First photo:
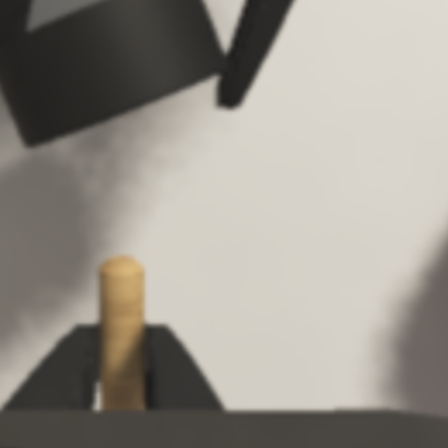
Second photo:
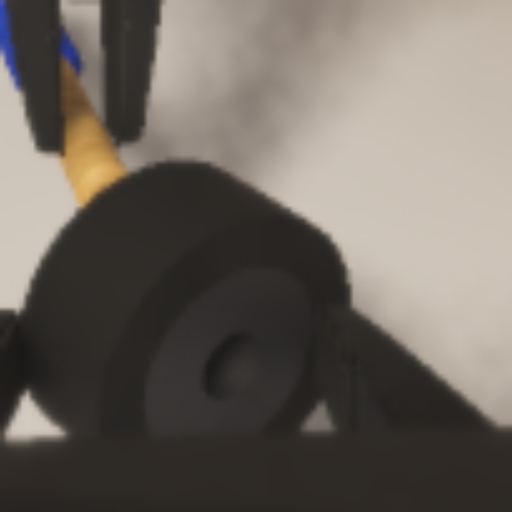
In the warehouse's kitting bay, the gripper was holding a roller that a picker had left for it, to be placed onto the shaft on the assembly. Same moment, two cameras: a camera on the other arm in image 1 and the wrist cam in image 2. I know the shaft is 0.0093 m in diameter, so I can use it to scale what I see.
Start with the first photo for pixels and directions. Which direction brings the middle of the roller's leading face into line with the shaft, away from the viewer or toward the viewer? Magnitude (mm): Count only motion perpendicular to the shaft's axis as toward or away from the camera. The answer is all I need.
0.9 mm toward
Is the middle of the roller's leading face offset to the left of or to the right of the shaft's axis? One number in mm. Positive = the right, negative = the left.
1.3
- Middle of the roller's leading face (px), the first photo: (127, 107)
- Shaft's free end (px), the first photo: (121, 258)
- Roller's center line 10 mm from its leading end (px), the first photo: (108, 59)
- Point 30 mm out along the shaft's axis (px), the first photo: (121, 105)
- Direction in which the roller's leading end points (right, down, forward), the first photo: [0.37, 0.89, 0.28]
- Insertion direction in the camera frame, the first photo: [0.00, 0.95, 0.31]
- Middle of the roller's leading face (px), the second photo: (144, 300)
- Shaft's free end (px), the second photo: (107, 196)
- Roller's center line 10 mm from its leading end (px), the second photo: (187, 332)
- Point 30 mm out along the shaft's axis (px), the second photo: (153, 295)
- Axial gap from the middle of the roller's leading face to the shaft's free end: 29.5 mm
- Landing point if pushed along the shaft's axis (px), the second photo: (99, 203)
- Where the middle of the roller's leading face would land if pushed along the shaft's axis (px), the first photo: (128, 257)
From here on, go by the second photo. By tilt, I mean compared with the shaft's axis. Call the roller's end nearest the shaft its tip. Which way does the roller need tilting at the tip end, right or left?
Right
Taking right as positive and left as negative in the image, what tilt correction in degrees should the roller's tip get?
20°
